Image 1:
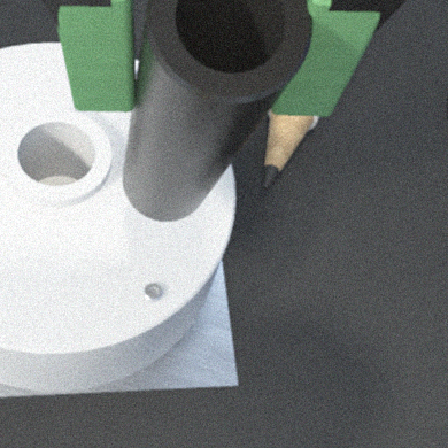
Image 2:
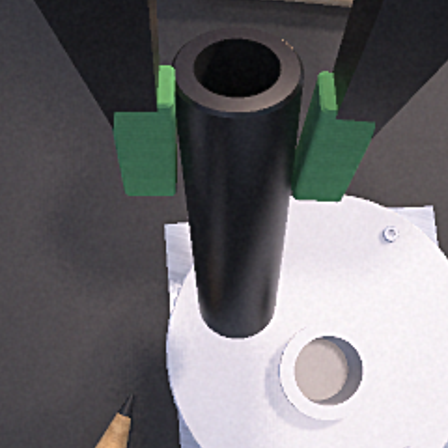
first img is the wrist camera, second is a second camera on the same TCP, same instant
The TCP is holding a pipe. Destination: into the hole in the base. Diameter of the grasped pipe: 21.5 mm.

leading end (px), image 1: (165, 178)
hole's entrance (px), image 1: (56, 153)
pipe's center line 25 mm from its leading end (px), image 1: (176, 152)
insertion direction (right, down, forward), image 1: [-0.08, 0.43, 0.90]
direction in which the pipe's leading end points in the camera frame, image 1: [-0.07, 0.10, 0.99]
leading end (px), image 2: (237, 303)
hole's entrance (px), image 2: (328, 370)
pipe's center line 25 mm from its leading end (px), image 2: (237, 259)
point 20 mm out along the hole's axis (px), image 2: (338, 372)
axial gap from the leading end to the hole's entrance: 19.0 mm
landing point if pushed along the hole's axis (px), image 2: (237, 308)
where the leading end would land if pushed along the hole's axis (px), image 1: (158, 217)
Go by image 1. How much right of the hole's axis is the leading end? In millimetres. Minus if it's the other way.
+28.7
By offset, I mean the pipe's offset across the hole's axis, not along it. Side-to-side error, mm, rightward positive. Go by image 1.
28.7 mm
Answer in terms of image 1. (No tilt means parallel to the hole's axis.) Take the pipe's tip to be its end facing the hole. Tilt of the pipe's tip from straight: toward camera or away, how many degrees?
Away, 20.2°
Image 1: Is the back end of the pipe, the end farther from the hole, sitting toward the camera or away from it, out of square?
Toward the camera
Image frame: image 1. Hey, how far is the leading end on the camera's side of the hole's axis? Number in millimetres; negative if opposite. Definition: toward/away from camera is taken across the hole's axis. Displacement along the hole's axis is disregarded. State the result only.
+18.6
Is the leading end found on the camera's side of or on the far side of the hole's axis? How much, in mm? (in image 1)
18.6 mm to the camera's side
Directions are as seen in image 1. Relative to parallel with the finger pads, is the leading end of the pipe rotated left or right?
left
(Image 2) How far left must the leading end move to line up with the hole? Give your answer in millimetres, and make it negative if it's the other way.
-28.2
